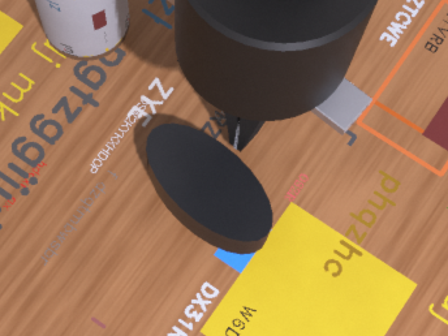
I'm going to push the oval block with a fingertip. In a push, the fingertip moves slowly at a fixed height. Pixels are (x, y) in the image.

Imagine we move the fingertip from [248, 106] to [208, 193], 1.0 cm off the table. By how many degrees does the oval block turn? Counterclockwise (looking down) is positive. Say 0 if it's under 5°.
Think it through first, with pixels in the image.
In the image, it goes mostly down.
The center of mass is at [207, 189].
The push's line passes through the center of mass.
Pushing down, through the center of mass, slides it with almost no turn.
Answer: 0
